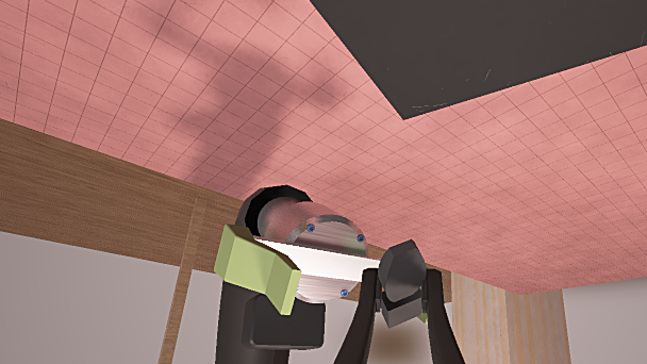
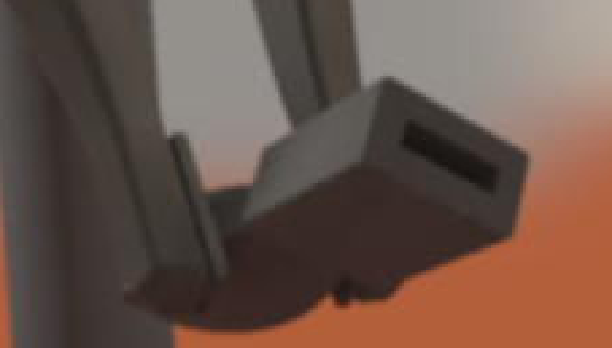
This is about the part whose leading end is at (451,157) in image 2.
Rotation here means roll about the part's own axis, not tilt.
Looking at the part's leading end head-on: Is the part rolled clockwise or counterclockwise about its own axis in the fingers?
clockwise
